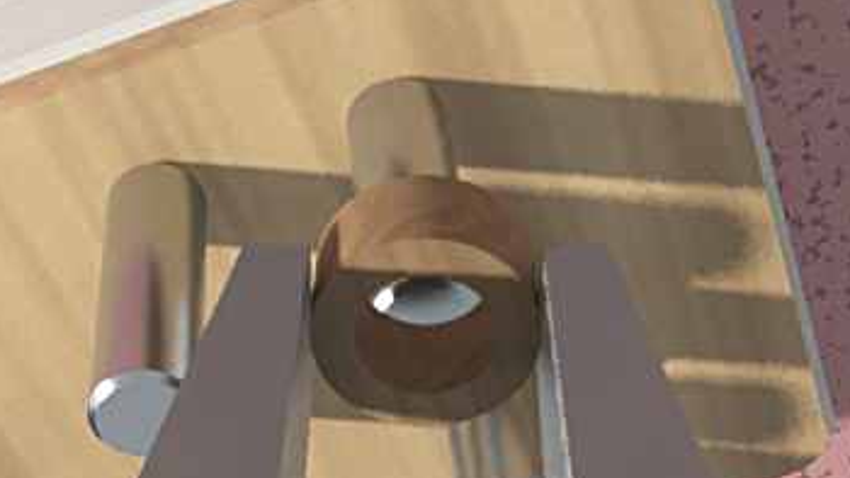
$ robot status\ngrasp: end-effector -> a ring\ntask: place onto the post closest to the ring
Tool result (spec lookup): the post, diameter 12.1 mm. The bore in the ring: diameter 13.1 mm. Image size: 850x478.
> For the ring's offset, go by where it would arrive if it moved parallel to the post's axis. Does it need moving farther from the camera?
Yes.
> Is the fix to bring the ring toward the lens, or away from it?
Away from the lens, 10.2 mm.
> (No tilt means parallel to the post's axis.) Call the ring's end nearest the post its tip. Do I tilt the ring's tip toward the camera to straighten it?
Yes.
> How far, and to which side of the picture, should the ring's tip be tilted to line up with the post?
5° to the left
